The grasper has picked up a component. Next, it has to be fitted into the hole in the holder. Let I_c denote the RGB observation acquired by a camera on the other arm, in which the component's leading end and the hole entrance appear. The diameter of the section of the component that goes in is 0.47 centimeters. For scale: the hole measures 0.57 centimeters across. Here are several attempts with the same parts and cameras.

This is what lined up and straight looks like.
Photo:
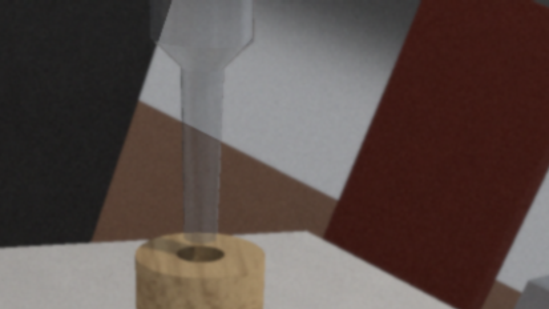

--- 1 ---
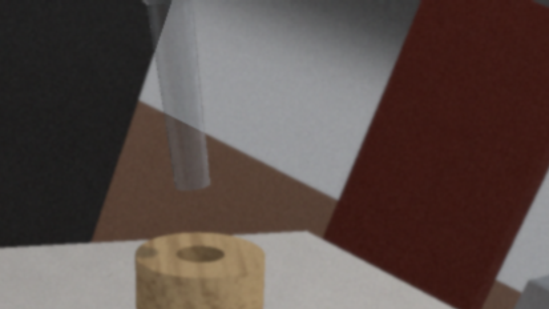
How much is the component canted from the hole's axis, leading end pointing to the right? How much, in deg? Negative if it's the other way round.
7
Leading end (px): (192, 185)
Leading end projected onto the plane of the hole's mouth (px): (191, 264)
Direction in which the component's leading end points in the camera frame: [0.10, 0.90, 0.42]

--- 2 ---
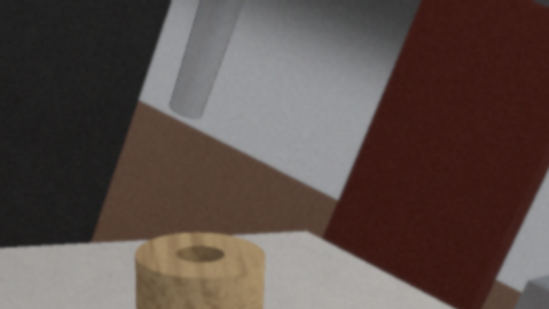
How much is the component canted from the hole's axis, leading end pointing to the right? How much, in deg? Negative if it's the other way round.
-17
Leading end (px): (185, 110)
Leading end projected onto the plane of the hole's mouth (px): (184, 249)
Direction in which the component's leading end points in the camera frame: [-0.33, 0.77, 0.54]

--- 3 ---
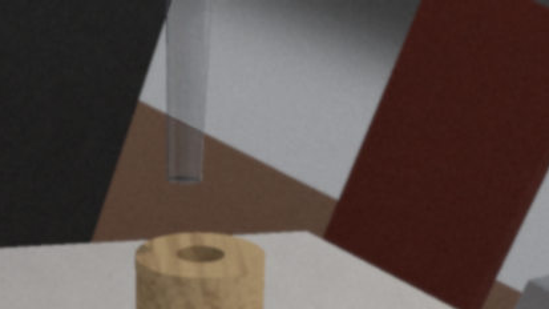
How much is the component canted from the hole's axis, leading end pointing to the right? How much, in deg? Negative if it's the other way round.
-1
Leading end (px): (184, 180)
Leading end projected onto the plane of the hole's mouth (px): (183, 261)
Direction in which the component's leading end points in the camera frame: [-0.05, 0.91, 0.41]

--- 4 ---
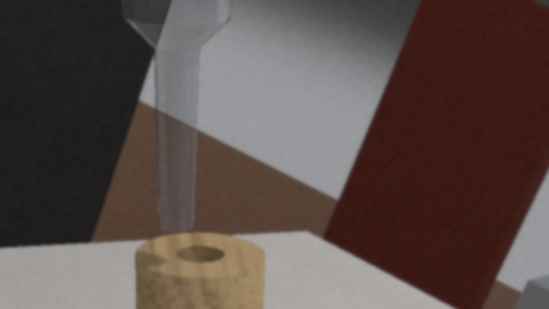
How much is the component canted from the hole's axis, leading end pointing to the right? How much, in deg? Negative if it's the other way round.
0
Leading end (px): (175, 226)
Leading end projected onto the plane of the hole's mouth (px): (175, 267)
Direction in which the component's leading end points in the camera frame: [-0.03, 0.90, 0.44]

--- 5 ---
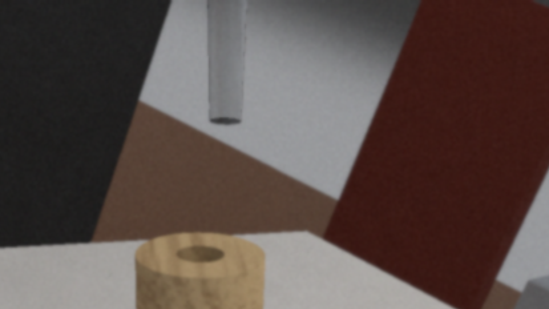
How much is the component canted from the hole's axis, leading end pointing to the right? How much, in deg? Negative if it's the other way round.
0
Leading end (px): (225, 121)
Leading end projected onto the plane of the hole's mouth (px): (223, 236)
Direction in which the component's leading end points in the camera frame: [-0.02, 0.90, 0.44]
